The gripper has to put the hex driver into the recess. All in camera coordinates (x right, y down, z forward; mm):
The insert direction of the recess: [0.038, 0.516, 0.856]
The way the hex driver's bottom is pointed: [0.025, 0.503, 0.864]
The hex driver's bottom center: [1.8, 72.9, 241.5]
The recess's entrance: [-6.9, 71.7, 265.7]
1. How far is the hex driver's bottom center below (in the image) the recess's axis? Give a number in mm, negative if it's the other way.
14
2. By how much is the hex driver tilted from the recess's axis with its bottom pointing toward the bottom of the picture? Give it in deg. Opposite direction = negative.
-1
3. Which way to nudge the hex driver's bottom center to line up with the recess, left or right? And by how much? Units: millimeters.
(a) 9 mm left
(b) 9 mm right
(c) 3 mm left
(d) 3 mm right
a
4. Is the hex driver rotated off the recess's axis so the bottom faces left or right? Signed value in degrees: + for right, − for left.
-1
